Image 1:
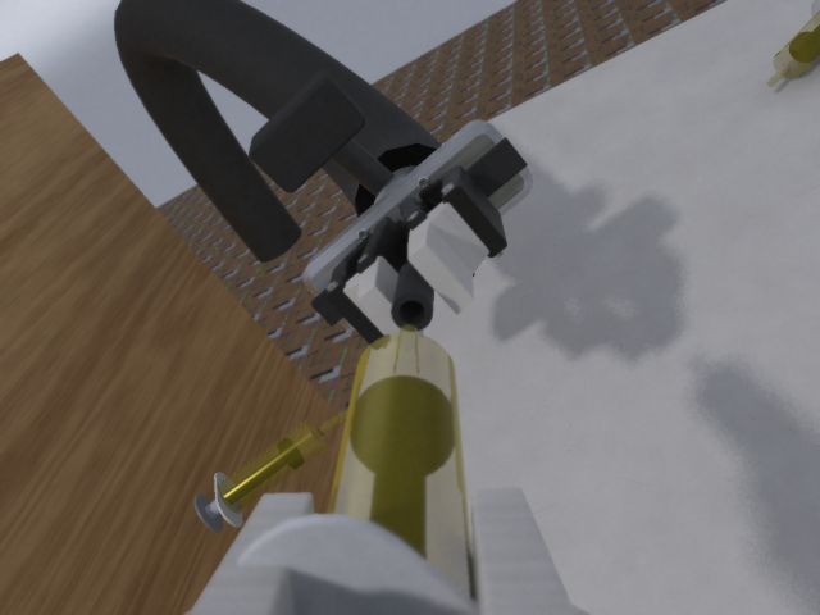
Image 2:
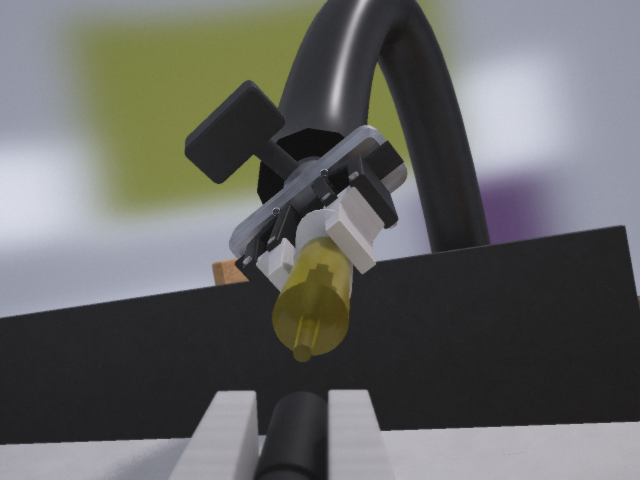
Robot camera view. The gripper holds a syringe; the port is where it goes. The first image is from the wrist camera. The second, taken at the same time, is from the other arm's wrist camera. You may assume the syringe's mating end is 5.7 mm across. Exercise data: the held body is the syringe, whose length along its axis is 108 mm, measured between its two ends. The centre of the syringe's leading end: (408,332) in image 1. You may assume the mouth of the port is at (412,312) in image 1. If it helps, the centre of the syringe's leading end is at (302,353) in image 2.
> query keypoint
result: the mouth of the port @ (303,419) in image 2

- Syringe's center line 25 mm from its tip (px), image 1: (405,381)
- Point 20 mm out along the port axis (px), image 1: (407,341)
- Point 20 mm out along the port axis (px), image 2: (313,371)
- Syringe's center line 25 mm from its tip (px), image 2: (310,317)
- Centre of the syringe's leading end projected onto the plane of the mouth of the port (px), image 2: (288,405)
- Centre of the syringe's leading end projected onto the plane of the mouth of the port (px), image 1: (413,299)
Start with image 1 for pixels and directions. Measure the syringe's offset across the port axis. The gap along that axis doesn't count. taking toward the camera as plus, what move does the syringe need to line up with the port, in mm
-4.1 mm
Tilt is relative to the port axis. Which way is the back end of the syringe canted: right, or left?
It's canted right.
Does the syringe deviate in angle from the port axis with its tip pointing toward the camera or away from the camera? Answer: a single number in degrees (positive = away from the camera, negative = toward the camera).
-1
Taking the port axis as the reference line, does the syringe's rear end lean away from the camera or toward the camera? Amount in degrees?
Away, 1°
